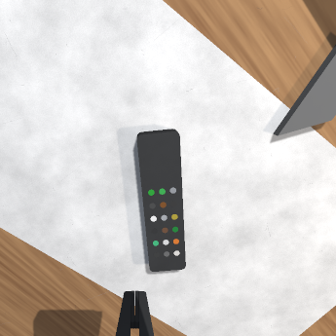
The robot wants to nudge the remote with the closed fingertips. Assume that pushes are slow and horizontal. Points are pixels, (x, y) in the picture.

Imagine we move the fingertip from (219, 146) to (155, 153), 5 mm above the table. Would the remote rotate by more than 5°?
Yes
